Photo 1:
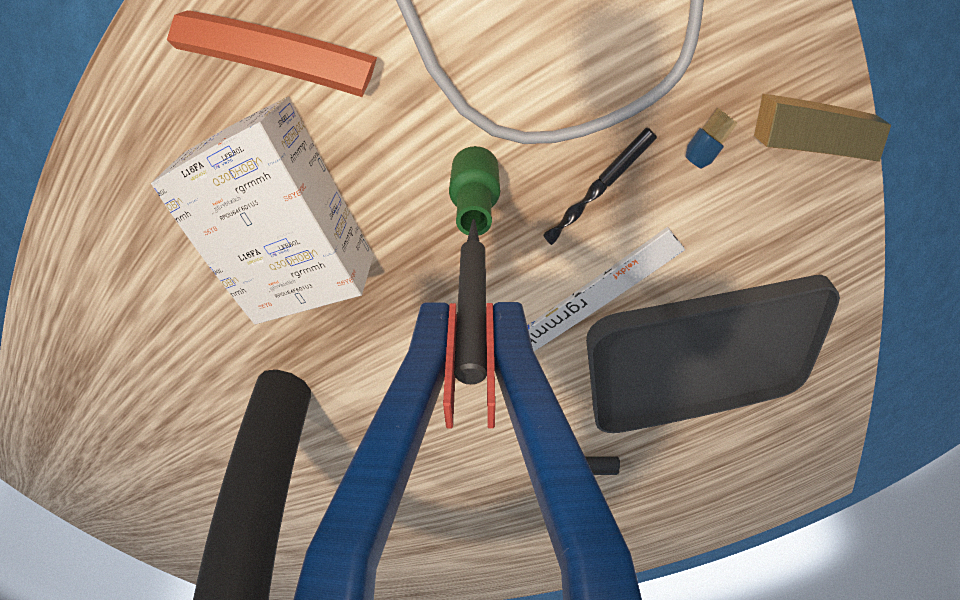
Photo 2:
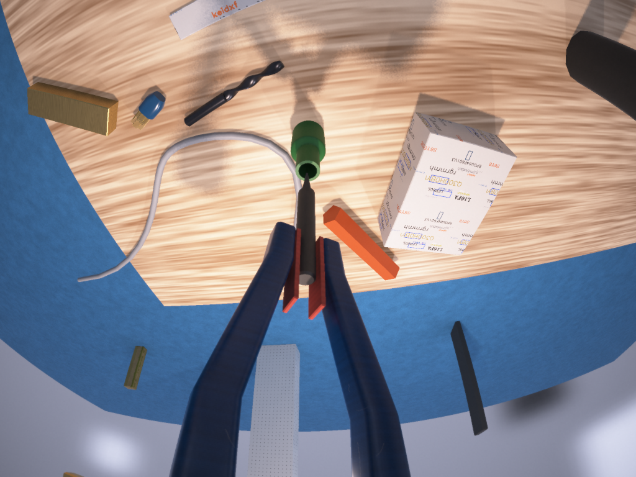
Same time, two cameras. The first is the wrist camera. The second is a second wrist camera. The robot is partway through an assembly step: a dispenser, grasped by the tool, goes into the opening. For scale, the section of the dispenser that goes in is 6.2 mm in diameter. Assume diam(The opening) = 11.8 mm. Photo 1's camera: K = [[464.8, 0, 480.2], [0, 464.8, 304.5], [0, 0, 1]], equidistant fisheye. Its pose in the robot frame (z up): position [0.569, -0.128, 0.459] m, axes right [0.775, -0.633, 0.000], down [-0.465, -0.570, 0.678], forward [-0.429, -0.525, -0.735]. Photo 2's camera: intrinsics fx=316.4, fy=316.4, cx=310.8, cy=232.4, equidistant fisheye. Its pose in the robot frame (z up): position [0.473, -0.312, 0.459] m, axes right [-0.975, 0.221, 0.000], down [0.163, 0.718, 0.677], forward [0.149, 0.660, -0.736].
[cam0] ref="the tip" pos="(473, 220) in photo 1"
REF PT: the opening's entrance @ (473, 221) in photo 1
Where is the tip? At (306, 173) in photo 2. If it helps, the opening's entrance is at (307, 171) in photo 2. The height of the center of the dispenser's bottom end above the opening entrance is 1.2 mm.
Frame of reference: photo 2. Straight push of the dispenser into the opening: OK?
Yes. It's lined up and straight, so push it straight in.
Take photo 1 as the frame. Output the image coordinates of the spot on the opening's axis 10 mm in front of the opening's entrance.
(473, 234)
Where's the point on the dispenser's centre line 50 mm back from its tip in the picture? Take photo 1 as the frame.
(472, 297)
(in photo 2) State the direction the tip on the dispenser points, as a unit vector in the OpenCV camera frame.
[0.00, -0.68, 0.74]
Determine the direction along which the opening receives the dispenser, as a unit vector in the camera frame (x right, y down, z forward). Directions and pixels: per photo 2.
[0.00, -0.68, 0.74]
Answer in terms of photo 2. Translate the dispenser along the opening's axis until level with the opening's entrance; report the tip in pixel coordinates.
(306, 172)
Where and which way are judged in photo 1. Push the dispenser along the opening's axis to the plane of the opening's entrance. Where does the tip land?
(473, 218)
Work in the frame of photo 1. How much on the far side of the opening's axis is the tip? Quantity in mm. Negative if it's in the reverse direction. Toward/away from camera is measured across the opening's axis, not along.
-1
